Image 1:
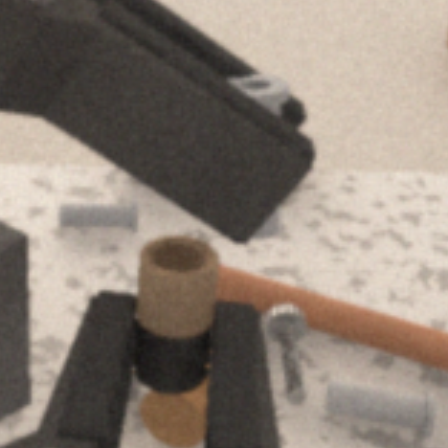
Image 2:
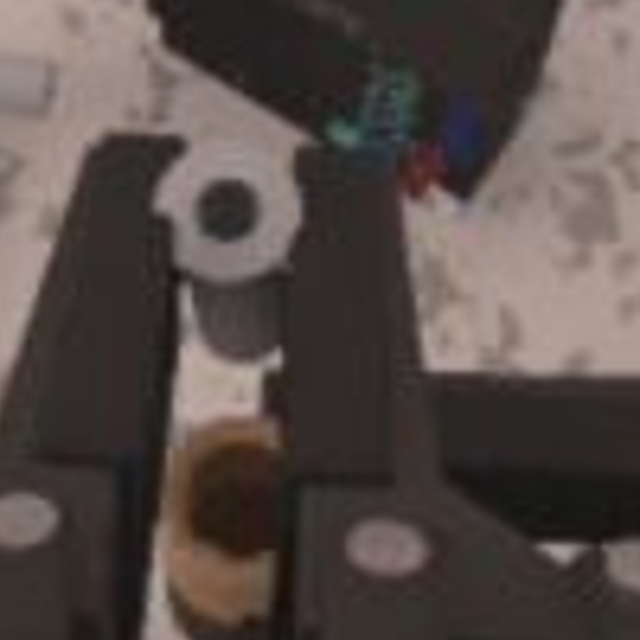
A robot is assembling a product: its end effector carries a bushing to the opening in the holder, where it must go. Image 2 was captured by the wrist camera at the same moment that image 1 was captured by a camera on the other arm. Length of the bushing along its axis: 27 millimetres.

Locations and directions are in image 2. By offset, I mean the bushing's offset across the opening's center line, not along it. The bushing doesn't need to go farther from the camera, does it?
No, it doesn't.
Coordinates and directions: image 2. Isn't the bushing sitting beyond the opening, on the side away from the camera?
Yes
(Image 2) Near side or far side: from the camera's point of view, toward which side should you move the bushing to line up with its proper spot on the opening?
Near side
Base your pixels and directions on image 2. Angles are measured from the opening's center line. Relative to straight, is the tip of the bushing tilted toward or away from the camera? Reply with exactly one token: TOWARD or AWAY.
AWAY
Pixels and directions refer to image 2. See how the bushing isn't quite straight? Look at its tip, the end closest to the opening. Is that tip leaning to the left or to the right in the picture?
Right
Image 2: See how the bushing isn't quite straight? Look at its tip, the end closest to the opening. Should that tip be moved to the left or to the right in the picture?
Left
